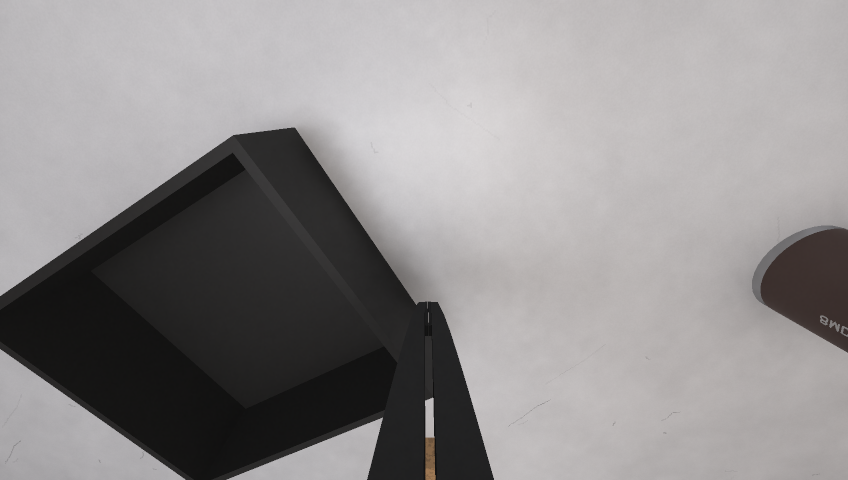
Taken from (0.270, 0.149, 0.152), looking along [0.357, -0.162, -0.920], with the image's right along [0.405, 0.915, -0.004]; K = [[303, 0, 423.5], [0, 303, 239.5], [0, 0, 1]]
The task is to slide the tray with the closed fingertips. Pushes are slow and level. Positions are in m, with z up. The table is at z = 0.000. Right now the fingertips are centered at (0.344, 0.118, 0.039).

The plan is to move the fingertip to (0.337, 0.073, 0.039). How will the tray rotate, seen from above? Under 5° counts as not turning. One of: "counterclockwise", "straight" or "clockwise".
straight

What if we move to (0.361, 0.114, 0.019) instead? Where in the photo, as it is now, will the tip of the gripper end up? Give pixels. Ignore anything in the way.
(434, 309)

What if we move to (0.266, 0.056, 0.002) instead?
(251, 184)

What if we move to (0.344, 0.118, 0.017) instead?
(427, 281)
